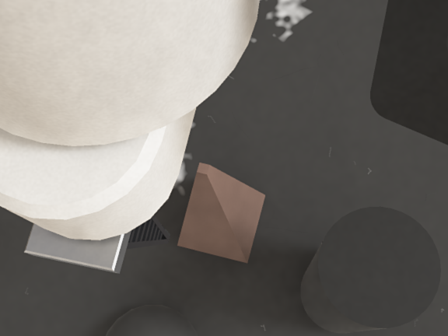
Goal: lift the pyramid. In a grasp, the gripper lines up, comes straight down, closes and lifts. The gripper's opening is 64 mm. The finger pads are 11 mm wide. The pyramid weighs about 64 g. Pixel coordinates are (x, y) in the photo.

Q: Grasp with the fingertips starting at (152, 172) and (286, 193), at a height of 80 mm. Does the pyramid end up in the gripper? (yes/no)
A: yes
